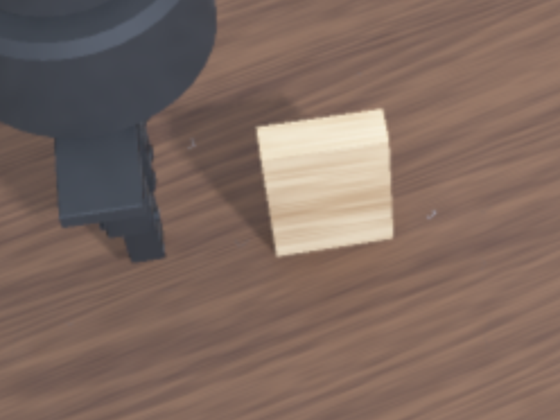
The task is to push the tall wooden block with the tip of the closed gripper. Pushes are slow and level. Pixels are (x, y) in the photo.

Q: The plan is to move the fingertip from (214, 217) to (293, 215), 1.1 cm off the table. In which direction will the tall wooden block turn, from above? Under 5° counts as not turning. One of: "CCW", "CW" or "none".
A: none
